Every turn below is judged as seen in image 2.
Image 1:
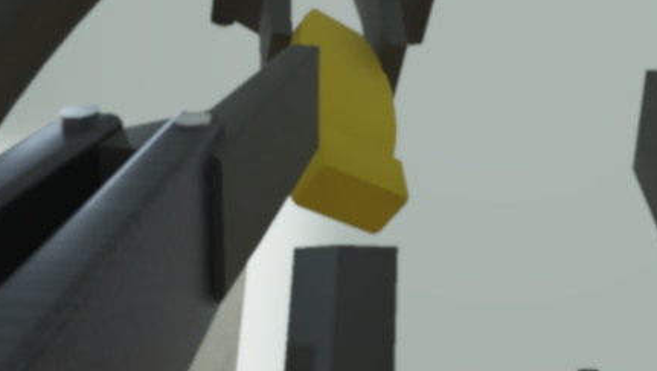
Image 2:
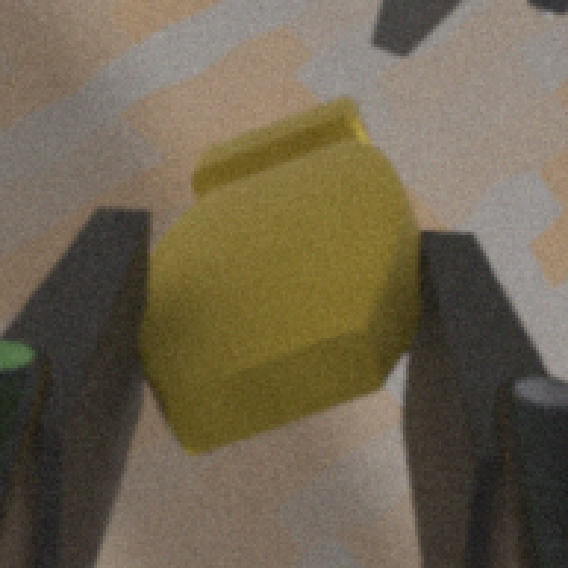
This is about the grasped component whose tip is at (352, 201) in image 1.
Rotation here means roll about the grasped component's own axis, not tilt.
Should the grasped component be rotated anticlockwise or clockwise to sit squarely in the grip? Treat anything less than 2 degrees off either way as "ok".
clockwise
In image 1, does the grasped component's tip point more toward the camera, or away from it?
toward
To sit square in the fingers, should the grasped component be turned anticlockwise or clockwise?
clockwise
